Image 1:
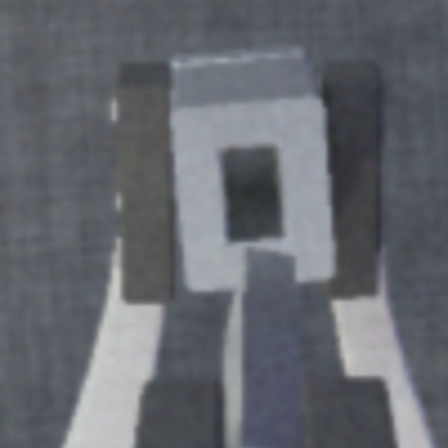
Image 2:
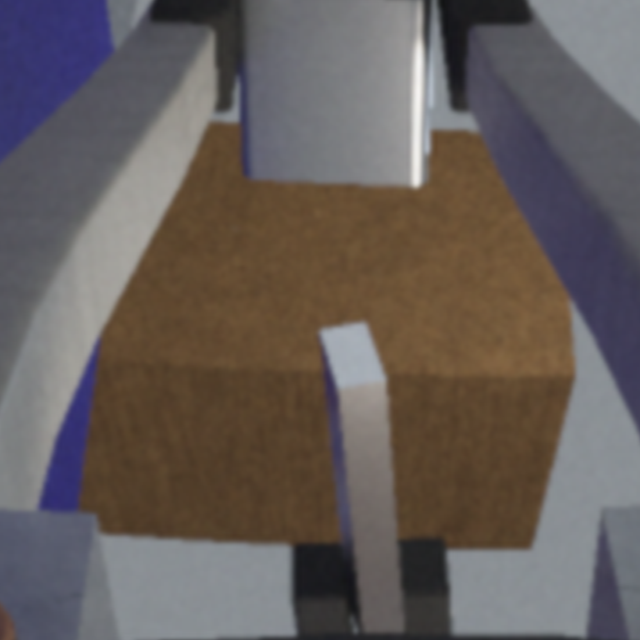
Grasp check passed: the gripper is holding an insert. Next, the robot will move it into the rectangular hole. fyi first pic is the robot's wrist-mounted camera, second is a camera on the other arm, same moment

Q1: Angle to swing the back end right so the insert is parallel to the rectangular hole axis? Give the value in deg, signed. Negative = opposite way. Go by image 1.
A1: 3

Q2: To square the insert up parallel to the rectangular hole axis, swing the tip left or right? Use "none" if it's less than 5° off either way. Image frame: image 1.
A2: none

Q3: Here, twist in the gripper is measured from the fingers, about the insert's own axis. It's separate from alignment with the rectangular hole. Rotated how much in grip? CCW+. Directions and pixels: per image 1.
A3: -12°

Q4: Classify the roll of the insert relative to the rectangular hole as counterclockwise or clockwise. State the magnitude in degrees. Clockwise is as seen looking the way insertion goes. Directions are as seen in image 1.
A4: 16° clockwise

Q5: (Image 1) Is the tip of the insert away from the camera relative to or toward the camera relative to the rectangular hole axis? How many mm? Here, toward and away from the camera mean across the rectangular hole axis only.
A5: 1 mm away

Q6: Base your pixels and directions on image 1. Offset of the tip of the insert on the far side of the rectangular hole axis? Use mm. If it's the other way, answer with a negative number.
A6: 1

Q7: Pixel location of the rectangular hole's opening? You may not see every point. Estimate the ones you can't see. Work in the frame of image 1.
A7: (253, 195)

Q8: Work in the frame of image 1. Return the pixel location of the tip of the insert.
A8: (260, 296)

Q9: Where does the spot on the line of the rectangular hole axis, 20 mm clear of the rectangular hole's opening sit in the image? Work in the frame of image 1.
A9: (263, 263)

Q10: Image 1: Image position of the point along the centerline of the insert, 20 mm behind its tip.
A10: (260, 383)

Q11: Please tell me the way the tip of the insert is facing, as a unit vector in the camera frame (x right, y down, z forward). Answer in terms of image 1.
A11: [-0.14, -0.37, 0.92]

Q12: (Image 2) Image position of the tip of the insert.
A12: (352, 354)

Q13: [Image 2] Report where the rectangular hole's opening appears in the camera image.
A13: (341, 121)

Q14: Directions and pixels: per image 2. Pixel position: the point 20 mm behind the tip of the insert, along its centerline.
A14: (364, 495)

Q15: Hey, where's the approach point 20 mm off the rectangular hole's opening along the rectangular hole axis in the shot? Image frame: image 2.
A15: (344, 301)

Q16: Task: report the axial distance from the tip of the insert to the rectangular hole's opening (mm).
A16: 26

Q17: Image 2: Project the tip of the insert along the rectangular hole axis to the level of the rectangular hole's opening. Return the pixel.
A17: (349, 126)

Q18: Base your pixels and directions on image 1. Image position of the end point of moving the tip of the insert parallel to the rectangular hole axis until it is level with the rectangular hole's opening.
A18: (247, 204)
